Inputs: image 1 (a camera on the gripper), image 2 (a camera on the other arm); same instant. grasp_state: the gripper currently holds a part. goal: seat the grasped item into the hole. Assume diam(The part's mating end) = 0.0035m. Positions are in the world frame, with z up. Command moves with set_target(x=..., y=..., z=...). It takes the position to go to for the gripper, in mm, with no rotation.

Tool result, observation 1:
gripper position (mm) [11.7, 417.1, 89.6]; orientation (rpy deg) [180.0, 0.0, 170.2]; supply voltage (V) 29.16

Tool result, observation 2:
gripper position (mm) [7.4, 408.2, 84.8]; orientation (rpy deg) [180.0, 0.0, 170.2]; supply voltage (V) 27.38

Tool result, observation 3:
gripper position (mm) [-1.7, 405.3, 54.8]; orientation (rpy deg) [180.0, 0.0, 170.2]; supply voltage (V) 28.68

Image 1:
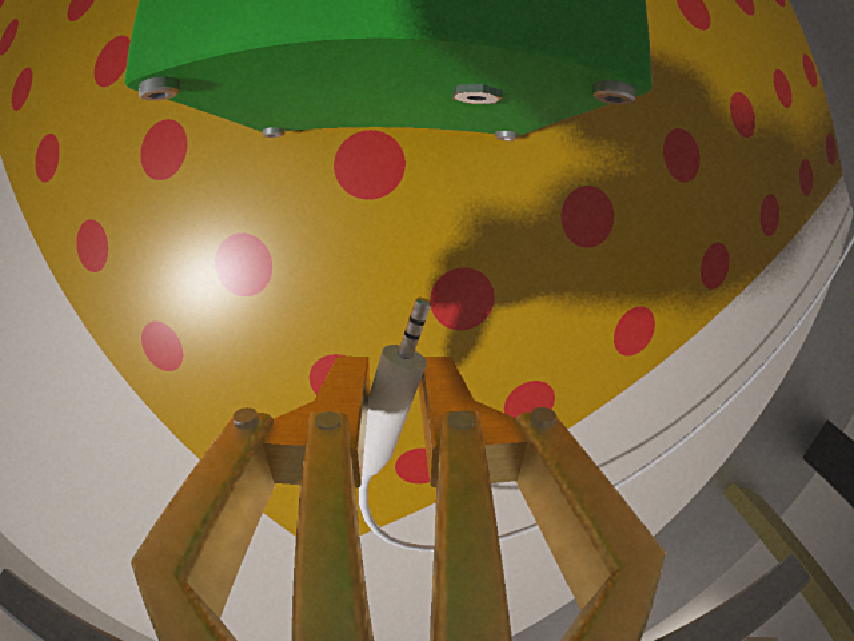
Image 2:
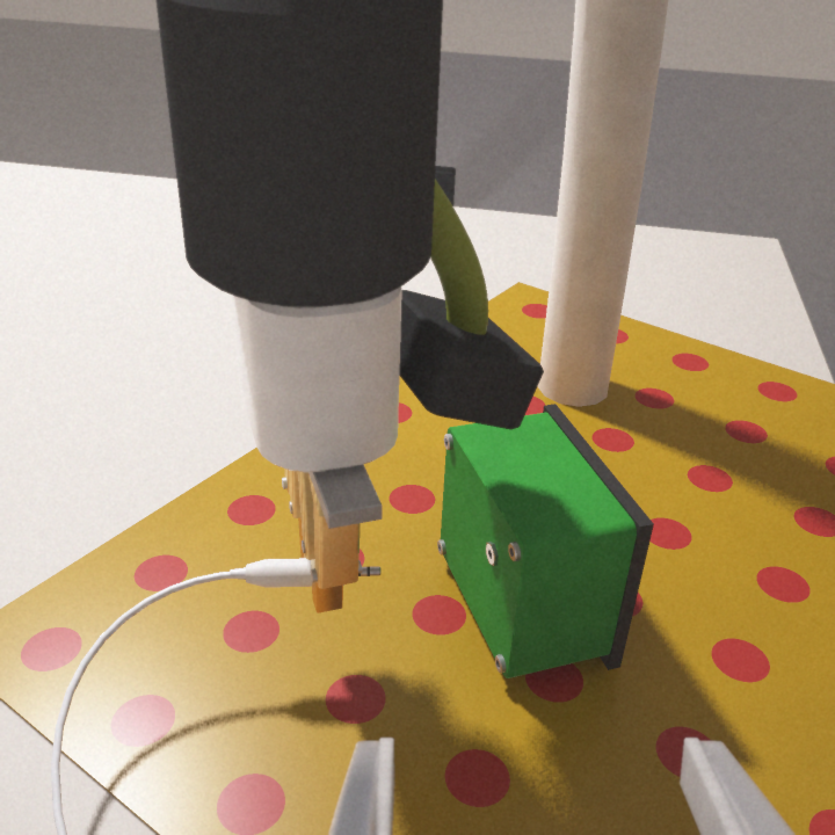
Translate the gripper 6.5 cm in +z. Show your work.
Now at [-1.7, 405.3, 54.8]
Move by [0.0, 0.0, 65.0]
x: -1.7 + 0.0 = -1.7
y: 405.3 + 0.0 = 405.3
z: 54.8 + 65.0 = 119.8
Final answer: set_target(x=-1.7, y=405.3, z=119.8)
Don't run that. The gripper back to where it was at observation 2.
set_target(x=7.4, y=408.2, z=84.8)
